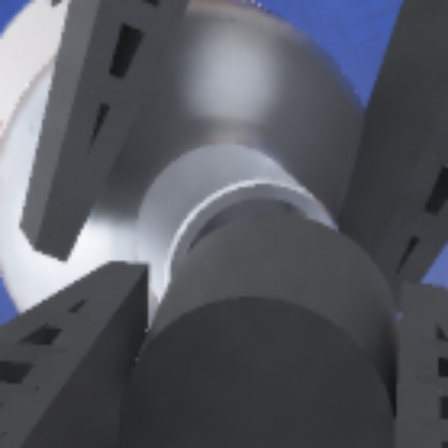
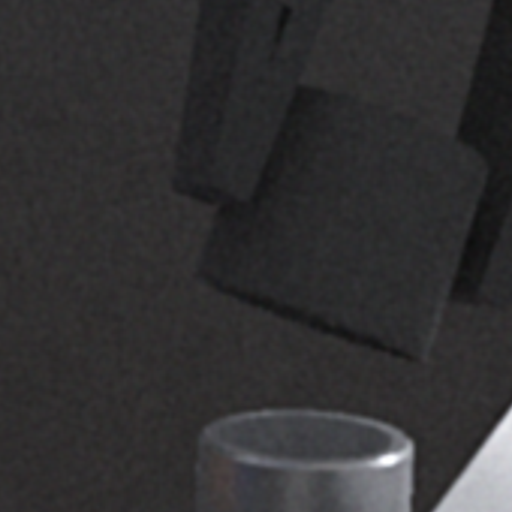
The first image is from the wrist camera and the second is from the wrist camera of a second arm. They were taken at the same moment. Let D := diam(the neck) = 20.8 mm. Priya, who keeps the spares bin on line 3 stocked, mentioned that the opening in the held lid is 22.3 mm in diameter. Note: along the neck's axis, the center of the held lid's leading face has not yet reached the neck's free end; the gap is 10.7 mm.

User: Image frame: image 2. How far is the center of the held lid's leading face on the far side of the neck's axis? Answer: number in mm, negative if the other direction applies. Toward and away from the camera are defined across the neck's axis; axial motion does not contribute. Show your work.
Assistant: Image 2: leading end at (307, 320), neck at (306, 435)
Image 1: leading end at (279, 331), neck at (257, 276)
Let g be the gap along the axis, d the offset away from image 2's camera, and s the offset to the right in image 2
s ≈ -0.5 mm
In image 2 it looks 10.9 mm out along the axis: 0.97 g + 0.24 d = 10.9
In image 1 it looks -1.8 mm across the axis (right is positive): -0.85 d - 0.53 s = -1.8
Solving: g = 10.6 mm, d = 2.4 mm
Answer: 2.4
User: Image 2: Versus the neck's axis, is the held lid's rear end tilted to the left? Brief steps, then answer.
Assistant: Leading end at (307, 320)
20 mm back along its center line: (372, 135)
If it were straight, that would be at (317, 120)
The difference has a component of 56.9 px to the right
At about 9.78 px/mm, that's 56.9 / 9.78 = 5.8 mm
Its rear end leans asin(5.8 / 20) = 17° that way, so its leading end points to the left
Answer: No
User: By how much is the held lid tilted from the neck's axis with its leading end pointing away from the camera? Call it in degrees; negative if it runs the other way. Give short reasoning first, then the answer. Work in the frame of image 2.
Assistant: If it were straight, the held lid would be seen about 80° from end-on
It's seen about 93° from end-on
Its rear end leans 93 - 80 = 13° further from the camera, so its leading end points nearer to the camera
Answer: -13
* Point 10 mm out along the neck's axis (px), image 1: (280, 304)
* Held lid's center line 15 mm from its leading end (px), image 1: (262, 402)
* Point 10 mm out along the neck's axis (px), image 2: (311, 332)
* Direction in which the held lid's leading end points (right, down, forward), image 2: [-0.34, 0.90, -0.27]
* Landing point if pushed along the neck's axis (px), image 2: (301, 429)
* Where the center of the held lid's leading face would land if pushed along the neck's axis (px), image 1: (255, 299)
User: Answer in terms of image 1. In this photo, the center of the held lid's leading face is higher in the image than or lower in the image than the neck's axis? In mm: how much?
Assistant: Lower, 2.5 mm
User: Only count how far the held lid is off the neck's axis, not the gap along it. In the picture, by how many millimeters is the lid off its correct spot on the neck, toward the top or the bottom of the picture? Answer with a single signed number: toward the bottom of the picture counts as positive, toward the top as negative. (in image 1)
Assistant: +2.5 mm
